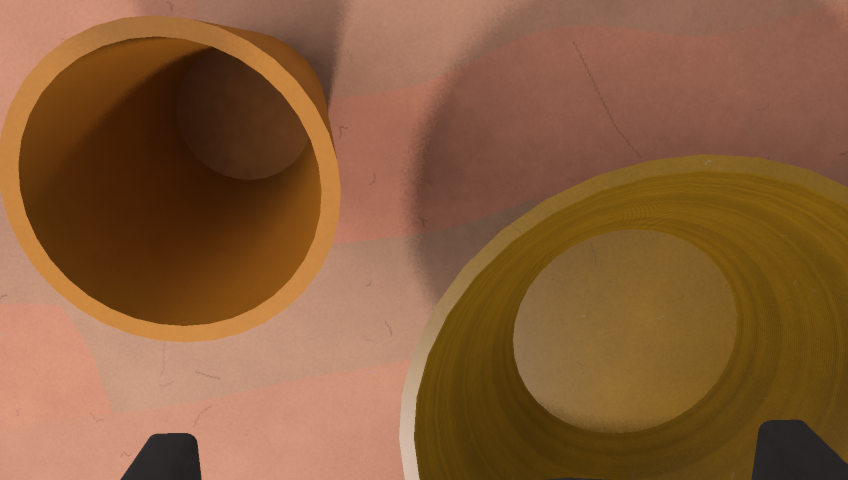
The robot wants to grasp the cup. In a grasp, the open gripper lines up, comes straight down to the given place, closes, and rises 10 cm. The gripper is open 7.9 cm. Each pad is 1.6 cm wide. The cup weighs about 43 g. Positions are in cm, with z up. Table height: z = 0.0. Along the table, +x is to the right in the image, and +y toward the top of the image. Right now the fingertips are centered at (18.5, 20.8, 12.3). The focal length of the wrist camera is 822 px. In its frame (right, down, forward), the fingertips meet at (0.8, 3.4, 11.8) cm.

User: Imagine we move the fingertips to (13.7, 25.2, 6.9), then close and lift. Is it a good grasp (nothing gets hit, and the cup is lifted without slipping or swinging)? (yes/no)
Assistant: yes

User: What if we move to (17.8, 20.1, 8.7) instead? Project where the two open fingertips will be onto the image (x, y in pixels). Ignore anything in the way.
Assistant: (208, 394) and (629, 385)

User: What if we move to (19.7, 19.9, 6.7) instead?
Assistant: (324, 353) and (696, 346)

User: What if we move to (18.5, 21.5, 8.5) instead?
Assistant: (246, 320) and (674, 312)
